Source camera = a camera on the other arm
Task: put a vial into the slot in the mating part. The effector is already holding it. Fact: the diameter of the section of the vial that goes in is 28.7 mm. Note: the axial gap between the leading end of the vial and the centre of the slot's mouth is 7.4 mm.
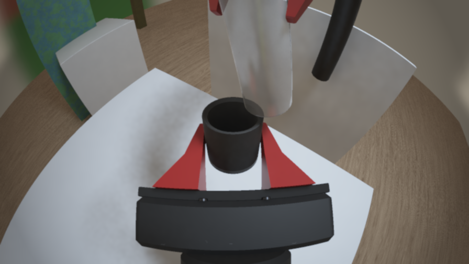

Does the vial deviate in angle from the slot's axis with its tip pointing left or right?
right
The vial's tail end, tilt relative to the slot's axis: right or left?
left
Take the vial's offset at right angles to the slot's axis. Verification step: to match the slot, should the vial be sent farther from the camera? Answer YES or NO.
NO
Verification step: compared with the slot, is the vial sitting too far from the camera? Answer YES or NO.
YES
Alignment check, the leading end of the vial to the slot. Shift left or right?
left
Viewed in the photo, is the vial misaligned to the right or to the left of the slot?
Right
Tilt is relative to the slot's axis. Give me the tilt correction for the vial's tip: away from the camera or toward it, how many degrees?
Toward the camera, 9°
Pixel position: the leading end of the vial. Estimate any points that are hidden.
(268, 101)
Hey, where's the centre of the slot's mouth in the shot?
(232, 112)
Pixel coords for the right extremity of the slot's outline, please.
(258, 114)
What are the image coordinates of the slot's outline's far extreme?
(235, 99)
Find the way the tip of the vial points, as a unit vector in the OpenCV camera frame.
[0.21, 0.63, 0.75]
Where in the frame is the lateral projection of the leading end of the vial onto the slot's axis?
(232, 102)
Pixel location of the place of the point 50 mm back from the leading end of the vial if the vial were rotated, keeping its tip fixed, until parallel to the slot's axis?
(277, 15)
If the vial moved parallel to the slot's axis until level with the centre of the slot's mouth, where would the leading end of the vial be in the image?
(266, 111)
